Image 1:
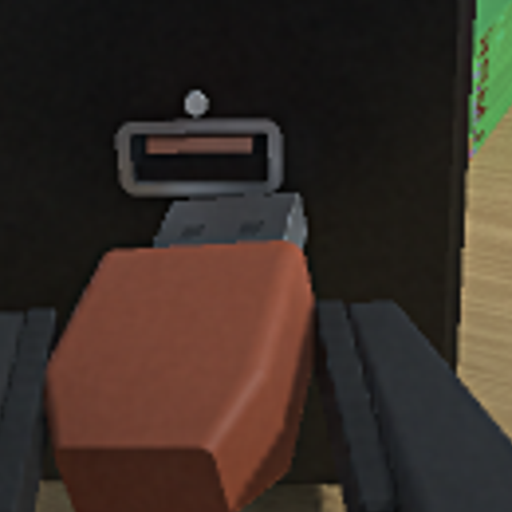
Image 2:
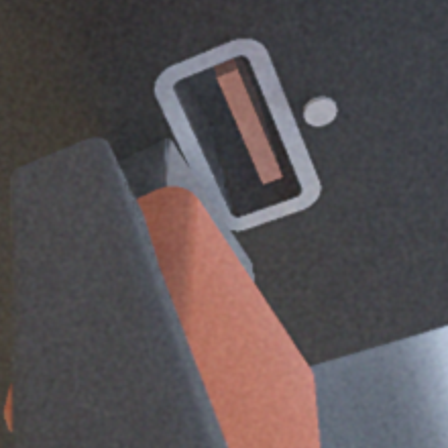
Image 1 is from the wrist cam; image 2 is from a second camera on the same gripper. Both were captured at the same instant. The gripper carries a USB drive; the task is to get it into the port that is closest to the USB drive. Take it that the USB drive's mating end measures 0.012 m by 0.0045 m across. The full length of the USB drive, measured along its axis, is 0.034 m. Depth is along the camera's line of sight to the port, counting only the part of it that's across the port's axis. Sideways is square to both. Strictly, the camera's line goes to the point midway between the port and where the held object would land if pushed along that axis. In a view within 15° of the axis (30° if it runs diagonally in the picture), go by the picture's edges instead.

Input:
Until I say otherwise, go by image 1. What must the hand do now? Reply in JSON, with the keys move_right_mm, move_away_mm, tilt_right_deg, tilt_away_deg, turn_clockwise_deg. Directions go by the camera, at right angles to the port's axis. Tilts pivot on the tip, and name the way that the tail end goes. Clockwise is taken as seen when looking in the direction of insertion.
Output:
{"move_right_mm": -4.4, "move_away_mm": -4.6, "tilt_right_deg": 7, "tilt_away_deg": -7, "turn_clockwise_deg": 9}
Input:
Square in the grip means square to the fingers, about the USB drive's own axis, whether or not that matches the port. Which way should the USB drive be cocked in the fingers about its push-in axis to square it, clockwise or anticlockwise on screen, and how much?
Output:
clockwise, 12°
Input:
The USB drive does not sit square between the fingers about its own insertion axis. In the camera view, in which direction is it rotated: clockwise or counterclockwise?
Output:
Counterclockwise
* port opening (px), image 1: (199, 158)
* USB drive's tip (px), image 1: (239, 216)
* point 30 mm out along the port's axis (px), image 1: (163, 342)
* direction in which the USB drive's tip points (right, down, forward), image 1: [0.23, -0.52, 0.82]
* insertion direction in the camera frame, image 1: [0.08, -0.44, 0.89]
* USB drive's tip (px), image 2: (183, 215)
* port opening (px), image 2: (239, 140)
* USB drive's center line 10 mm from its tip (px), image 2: (178, 295)
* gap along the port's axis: 1.2 mm
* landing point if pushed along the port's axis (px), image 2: (181, 205)
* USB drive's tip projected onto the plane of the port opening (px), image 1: (240, 210)
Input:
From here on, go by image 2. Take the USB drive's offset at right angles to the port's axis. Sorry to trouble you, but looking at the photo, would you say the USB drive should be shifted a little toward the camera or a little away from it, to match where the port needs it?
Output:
toward
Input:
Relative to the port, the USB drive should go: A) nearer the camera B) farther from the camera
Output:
A
